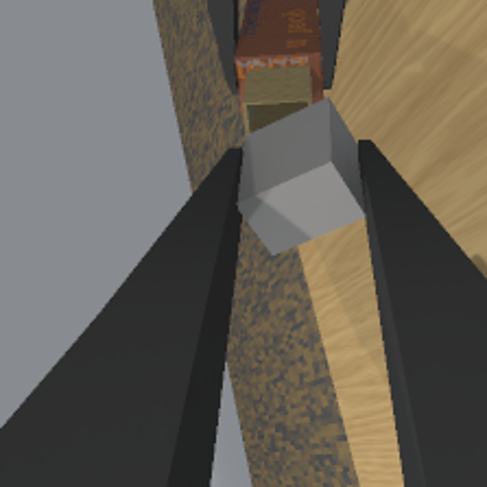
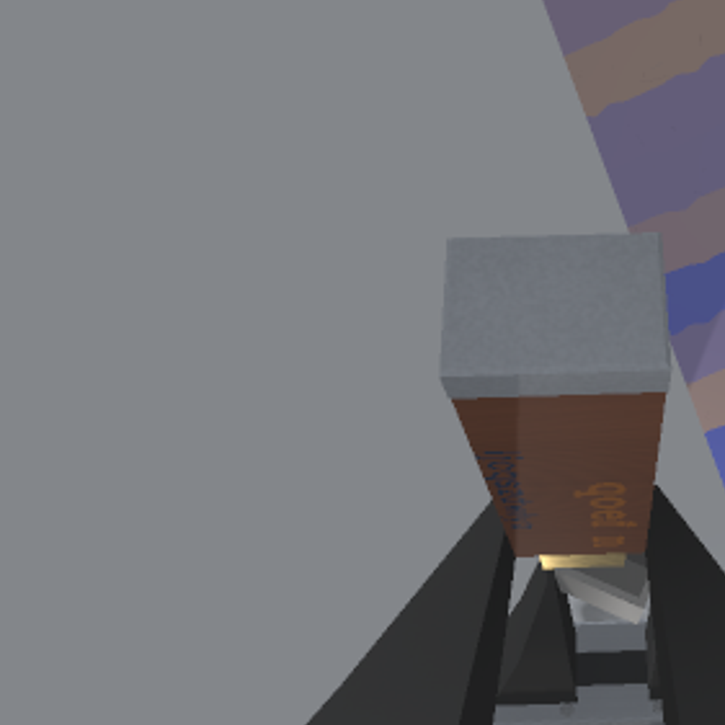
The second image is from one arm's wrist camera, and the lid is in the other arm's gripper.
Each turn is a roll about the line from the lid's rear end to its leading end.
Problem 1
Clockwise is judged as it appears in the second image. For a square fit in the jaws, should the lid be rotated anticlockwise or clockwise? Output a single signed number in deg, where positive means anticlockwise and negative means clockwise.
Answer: 25.2
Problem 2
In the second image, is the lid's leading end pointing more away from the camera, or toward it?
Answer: Toward
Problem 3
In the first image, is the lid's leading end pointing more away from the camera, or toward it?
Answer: Away
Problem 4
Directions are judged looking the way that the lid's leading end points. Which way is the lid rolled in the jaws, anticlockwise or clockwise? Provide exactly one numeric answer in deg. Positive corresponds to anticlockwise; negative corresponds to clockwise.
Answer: 25.2
